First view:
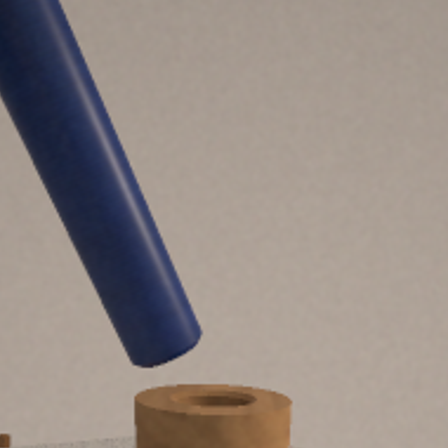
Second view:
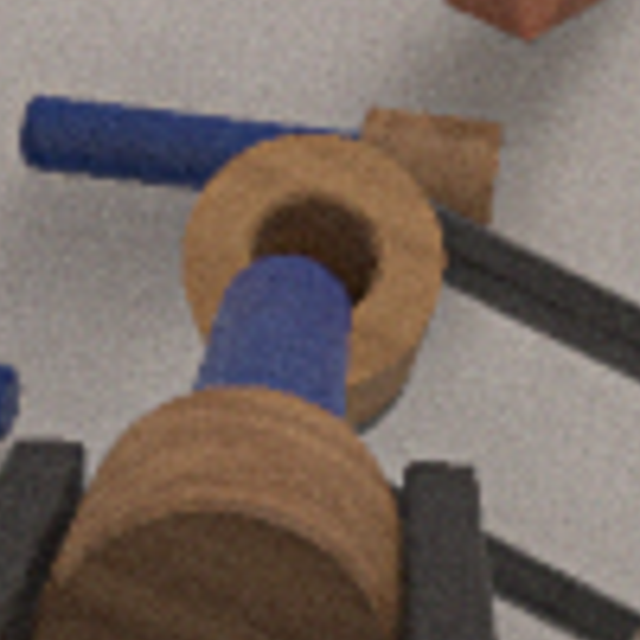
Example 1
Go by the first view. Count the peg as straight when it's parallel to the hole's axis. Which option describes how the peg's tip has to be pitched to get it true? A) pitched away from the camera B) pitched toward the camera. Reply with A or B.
B
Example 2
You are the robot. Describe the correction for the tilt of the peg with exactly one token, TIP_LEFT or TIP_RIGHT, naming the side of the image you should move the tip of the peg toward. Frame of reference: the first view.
TIP_LEFT
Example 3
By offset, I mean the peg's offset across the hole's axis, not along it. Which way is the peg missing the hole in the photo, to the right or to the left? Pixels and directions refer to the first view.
It's missing it to the left.
